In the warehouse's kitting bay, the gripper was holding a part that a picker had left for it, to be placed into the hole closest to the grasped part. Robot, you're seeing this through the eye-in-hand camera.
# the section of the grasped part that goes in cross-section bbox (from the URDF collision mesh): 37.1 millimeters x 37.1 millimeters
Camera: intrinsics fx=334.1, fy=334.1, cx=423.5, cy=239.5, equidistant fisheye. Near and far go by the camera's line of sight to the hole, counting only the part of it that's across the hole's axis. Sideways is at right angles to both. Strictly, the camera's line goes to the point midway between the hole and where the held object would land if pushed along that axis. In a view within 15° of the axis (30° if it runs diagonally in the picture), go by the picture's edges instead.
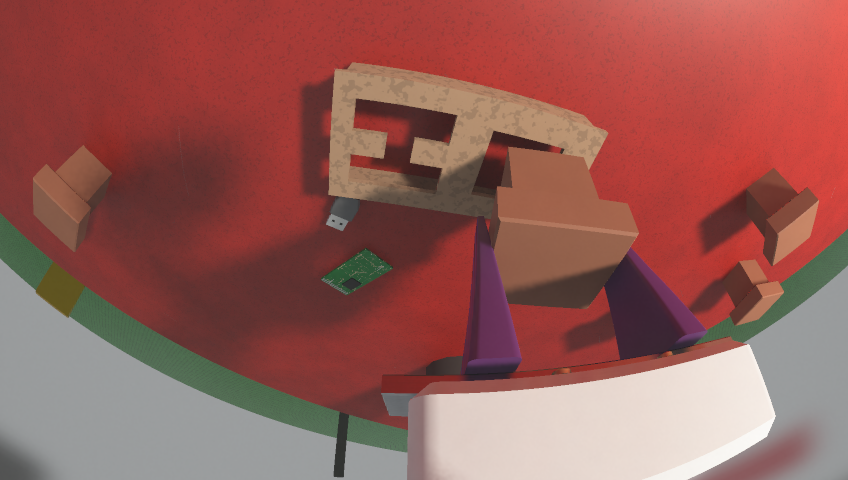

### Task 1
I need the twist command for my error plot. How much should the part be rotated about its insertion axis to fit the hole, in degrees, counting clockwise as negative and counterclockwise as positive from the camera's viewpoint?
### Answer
-11°
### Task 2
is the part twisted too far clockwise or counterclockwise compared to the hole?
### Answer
counterclockwise
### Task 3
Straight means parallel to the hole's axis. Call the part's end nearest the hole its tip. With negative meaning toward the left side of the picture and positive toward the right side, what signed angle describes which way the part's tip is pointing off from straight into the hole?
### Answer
+9°
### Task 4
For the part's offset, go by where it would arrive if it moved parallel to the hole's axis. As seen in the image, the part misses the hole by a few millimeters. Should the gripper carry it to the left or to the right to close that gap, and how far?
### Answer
To the left, 8 mm
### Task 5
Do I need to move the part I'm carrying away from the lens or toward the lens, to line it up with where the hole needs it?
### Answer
I need to move it toward the lens.
